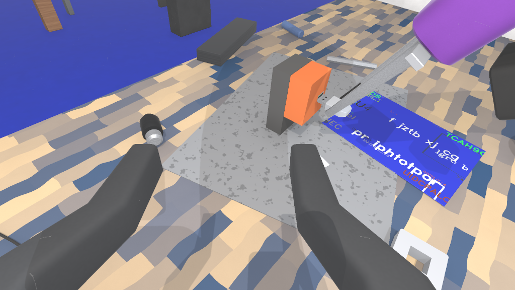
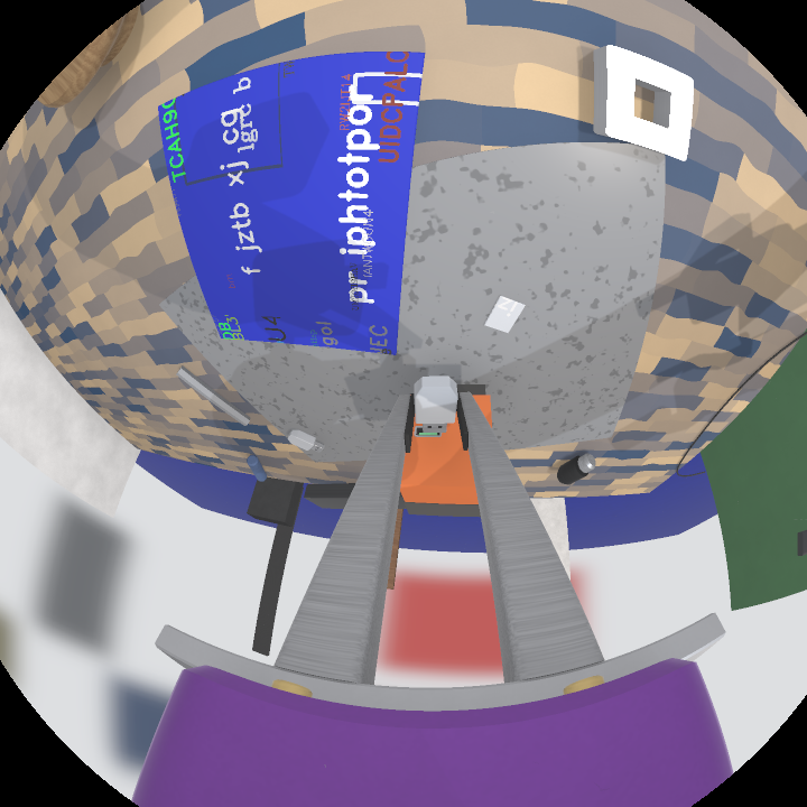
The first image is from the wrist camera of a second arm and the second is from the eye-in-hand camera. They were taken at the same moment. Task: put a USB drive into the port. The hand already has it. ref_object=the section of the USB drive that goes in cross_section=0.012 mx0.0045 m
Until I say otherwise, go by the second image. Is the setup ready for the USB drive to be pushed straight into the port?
Not yet. Swing the USB drive's tail end 4° to the left, pivoting on its tip. Twist it 5° clockwise, as seen from its tail end. Move the USB drive 0.34 cm to the left. Then slide it straight in.
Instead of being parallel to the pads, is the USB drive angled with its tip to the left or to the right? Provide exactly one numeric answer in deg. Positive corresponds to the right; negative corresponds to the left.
-3
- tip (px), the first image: (320, 97)
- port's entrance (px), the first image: (320, 95)
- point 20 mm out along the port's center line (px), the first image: (335, 102)
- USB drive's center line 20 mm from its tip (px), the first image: (335, 105)
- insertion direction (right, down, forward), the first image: [-0.79, -0.47, 0.39]
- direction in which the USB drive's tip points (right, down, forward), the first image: [-0.75, -0.50, 0.43]
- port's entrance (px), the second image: (428, 431)
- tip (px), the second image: (434, 429)
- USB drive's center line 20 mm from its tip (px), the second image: (435, 406)
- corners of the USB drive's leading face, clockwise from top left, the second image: (422, 425), (445, 425), (446, 432), (422, 433)
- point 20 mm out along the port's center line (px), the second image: (425, 408)
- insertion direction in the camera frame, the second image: [0.11, 0.60, 0.79]
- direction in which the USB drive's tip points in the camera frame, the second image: [0.03, 0.60, 0.80]
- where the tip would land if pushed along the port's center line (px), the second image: (434, 430)
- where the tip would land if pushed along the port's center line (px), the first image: (318, 97)
